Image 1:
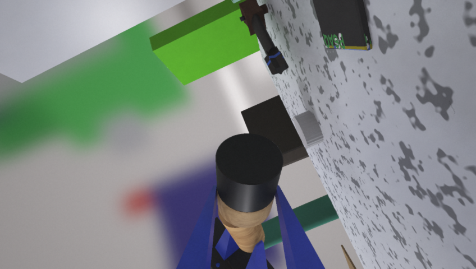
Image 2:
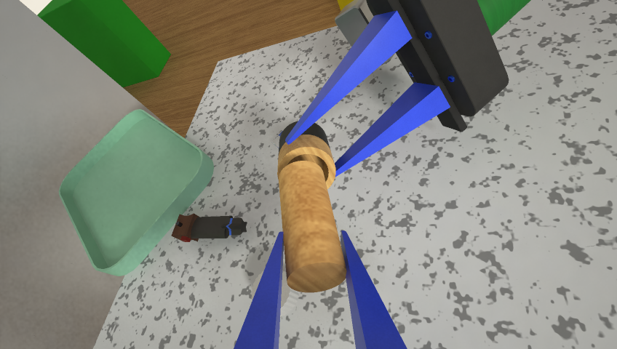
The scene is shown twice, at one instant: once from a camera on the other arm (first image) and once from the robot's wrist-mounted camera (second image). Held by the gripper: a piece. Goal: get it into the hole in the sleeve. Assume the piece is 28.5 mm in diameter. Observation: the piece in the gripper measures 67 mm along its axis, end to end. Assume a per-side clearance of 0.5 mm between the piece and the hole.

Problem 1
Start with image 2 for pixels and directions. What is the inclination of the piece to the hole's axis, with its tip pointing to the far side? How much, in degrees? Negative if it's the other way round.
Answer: -14.4
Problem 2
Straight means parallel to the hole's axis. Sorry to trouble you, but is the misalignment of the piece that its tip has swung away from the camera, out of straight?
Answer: No
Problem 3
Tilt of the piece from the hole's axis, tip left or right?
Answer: Left
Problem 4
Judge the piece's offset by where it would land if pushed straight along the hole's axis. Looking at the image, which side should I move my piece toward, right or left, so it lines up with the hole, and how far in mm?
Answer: Right, 3.8 mm
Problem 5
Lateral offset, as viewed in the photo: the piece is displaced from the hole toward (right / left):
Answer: Left
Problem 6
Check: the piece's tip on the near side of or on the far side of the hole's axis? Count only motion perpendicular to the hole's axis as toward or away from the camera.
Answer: Near side
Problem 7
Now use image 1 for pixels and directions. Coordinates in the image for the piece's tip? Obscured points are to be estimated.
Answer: [236, 209]
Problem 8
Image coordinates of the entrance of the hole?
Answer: [244, 201]
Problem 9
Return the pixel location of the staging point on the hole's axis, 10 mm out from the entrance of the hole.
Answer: [243, 208]
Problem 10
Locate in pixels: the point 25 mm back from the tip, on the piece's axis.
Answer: [242, 220]
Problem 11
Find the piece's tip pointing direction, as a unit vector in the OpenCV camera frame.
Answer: [-0.20, -0.64, -0.74]
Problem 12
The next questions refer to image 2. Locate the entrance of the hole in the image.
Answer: [306, 173]
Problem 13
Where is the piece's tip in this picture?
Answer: [301, 177]
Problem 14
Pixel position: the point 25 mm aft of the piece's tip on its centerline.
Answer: [306, 208]
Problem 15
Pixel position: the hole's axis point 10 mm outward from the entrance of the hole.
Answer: [307, 181]
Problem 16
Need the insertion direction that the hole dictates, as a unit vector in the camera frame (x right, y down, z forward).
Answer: [-0.06, -0.50, 0.87]
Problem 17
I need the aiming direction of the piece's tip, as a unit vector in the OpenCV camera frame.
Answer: [-0.13, -0.69, 0.71]
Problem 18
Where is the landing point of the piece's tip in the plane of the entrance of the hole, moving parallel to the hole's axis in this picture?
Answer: [300, 168]
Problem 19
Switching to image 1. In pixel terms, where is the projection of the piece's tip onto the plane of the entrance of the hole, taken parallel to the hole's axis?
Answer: [236, 200]
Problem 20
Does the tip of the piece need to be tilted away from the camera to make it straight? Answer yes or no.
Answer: yes
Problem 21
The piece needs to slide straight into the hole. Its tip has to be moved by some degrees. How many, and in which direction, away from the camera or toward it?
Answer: 6.8 degrees, away from the camera.
